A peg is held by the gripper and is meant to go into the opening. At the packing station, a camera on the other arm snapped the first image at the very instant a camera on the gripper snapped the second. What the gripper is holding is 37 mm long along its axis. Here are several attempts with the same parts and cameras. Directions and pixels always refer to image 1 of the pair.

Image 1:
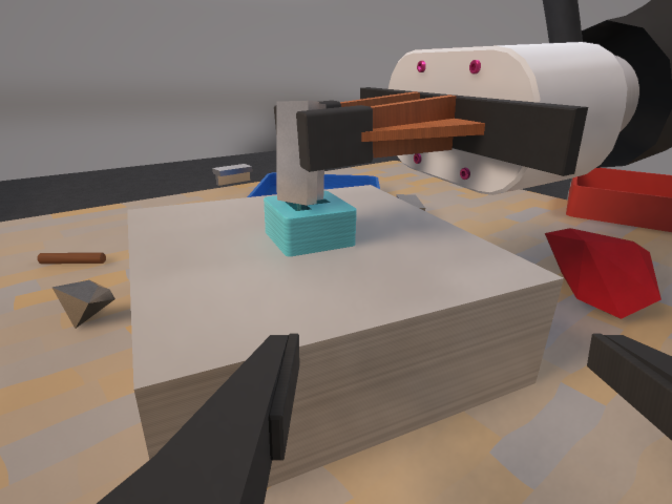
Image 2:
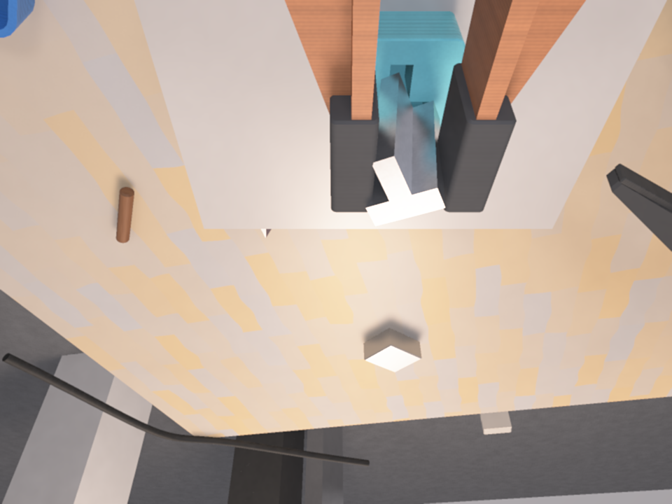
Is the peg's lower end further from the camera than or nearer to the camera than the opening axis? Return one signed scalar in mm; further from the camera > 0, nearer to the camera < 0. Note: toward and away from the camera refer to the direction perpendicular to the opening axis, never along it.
-1.1

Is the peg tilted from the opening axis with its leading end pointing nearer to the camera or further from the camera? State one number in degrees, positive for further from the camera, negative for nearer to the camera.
-7.8

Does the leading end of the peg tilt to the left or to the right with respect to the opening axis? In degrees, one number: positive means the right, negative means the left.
-1.3

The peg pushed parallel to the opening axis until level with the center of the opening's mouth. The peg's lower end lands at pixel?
(305, 203)

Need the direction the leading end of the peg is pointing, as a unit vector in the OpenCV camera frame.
[-0.03, 0.96, 0.27]

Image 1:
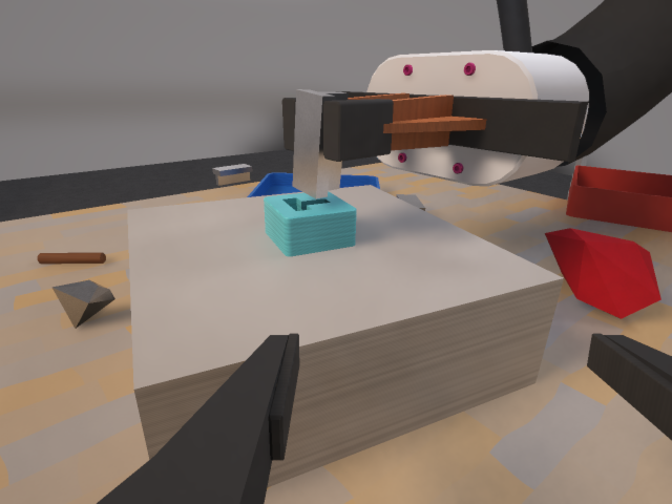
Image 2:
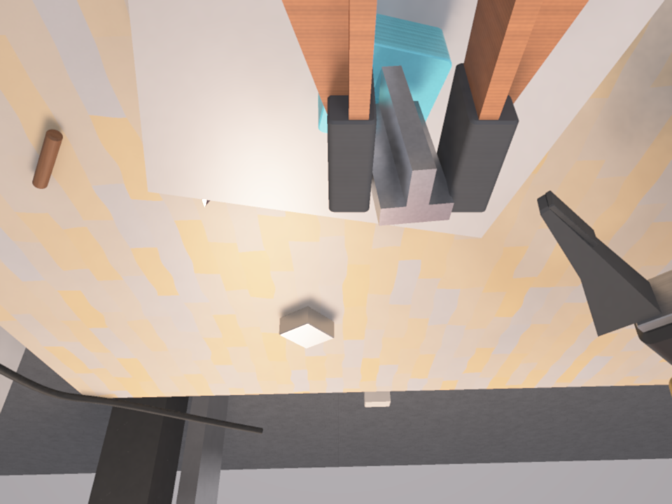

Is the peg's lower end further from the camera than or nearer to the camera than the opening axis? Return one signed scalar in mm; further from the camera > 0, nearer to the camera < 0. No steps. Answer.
1.9

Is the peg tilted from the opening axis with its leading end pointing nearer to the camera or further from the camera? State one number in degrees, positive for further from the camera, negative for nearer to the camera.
3.6

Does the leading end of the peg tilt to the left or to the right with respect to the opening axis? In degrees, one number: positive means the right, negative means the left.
-3.6

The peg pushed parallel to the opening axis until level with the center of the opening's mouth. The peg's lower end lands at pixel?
(320, 201)

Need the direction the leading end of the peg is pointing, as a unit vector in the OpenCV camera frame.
[-0.09, 0.89, 0.45]

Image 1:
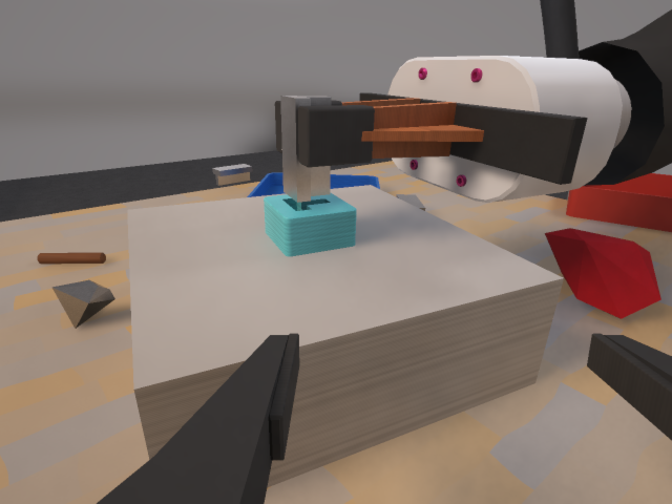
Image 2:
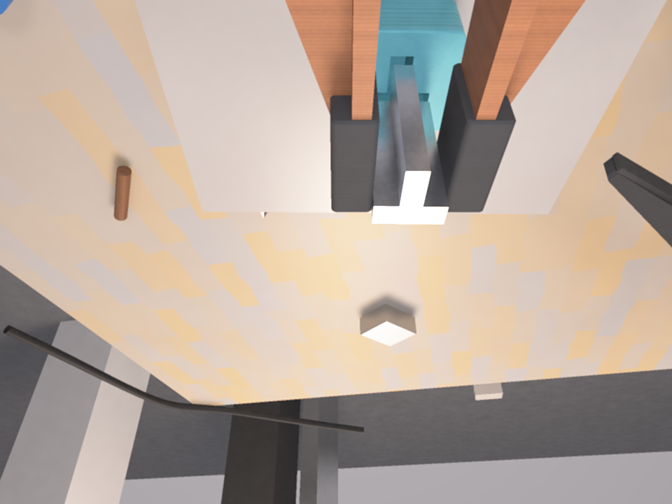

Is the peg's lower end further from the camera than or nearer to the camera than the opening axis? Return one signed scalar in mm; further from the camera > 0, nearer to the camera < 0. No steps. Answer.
0.0

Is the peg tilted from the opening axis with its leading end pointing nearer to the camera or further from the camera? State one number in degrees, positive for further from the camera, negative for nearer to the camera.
-0.2

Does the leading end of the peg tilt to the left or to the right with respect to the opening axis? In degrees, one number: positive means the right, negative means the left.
0.0

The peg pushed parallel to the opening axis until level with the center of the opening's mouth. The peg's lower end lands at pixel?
(309, 202)

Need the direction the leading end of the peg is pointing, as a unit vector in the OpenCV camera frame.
[-0.02, 0.92, 0.40]

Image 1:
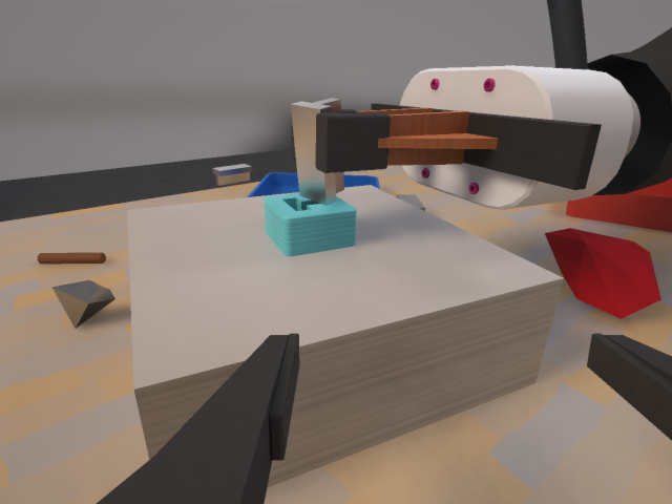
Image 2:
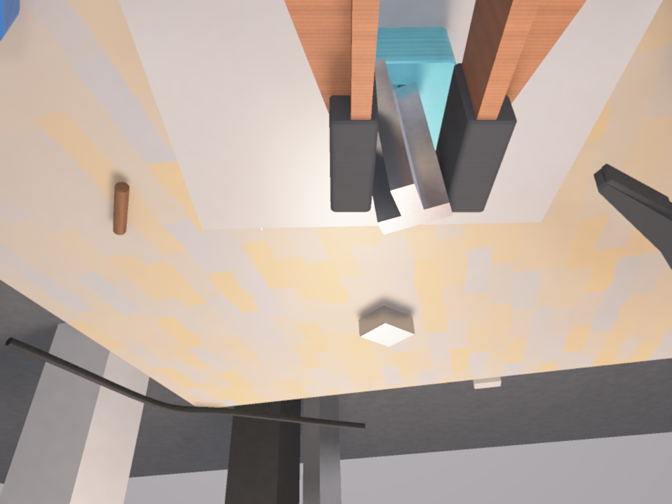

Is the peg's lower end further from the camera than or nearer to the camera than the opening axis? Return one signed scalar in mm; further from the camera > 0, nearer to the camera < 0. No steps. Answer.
6.8

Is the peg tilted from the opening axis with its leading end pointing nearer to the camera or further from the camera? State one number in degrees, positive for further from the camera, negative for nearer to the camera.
7.3

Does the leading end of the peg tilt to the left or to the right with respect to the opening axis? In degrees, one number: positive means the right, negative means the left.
4.2

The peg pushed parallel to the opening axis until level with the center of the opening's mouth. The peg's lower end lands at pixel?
(326, 198)

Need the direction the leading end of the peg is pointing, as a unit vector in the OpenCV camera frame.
[0.05, 0.86, 0.52]

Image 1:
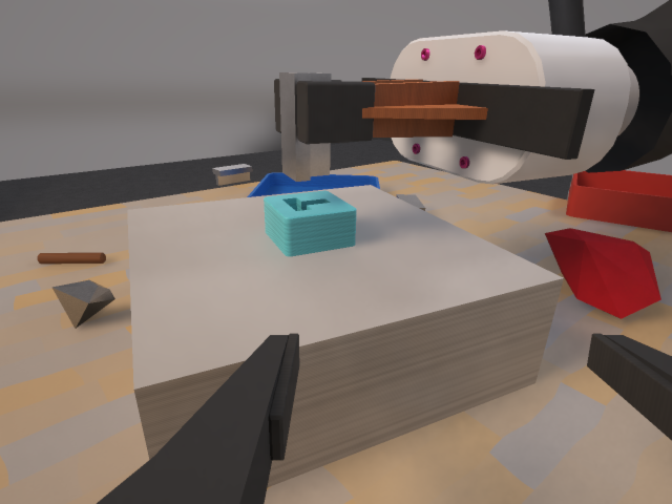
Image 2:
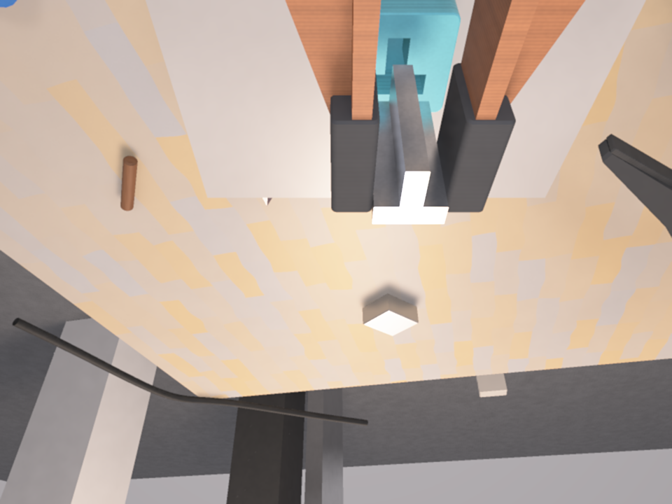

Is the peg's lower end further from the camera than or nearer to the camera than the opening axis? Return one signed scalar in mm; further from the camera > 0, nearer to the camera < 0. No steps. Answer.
0.0

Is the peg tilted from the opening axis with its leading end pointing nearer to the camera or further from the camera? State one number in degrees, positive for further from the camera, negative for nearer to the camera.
0.0

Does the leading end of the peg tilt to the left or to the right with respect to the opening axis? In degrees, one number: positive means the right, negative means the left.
0.0

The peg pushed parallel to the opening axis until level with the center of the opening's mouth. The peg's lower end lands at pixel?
(308, 202)

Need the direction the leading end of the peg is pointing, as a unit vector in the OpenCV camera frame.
[-0.02, 0.92, 0.40]
